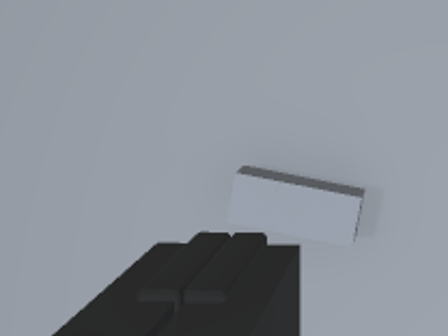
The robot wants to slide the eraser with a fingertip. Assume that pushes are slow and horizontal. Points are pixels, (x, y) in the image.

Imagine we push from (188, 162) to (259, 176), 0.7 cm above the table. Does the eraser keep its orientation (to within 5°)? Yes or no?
No
